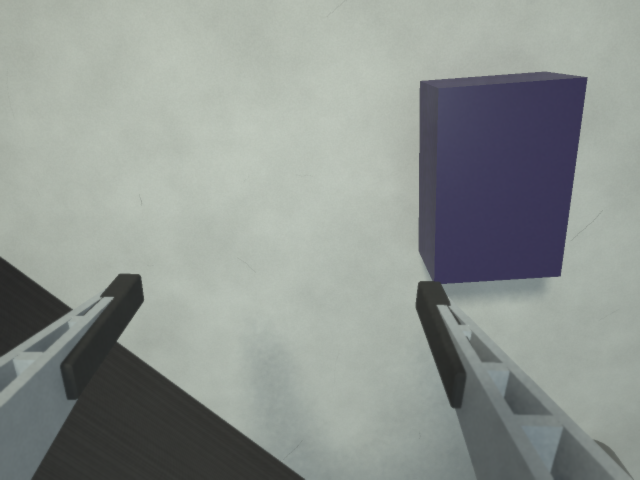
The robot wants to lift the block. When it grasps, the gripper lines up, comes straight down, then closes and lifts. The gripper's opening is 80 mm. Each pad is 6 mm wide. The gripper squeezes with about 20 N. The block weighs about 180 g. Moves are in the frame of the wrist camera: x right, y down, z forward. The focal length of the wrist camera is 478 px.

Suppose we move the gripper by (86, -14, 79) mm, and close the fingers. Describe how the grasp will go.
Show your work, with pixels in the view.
Open fingertips: (395, 240) and (568, 244)
Their height above the table: 34 mm
Way in: clear.
The fingers overlap it by 5 mm from their tips.
Width at the pads: 58 mm
Once gripped, the pads press on it head-on.
Weight: about 180 g
Center of mass: (489, 177), 26 mm horizontally from the middle of where it's gripped
The pads can hold that.
Answer: It's held firmly, and lifts cleanly.

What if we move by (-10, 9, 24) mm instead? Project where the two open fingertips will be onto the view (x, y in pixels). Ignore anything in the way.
(139, 306) and (371, 312)

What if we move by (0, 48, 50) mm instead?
(189, 396) and (391, 400)

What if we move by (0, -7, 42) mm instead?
(184, 257) and (394, 263)

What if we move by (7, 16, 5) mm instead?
(173, 338) and (436, 344)

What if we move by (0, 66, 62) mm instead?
(197, 430) and (386, 434)

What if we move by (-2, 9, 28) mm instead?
(166, 304) and (393, 309)

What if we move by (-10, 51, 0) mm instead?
(109, 463) and (383, 468)

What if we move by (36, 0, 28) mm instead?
(276, 280) and (502, 286)
